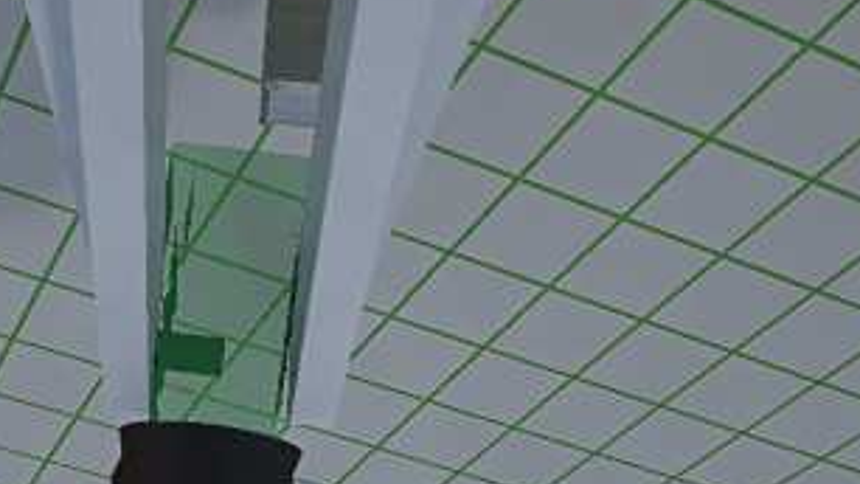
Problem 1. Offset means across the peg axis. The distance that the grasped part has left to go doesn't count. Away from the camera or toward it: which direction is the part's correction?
Away from the camera.
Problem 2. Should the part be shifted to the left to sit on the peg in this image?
No
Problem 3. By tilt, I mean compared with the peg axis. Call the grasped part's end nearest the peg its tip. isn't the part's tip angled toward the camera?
yes
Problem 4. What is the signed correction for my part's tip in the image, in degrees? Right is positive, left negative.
-4°
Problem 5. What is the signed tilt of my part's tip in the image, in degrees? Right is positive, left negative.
4°
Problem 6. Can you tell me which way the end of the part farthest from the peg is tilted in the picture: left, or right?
Left
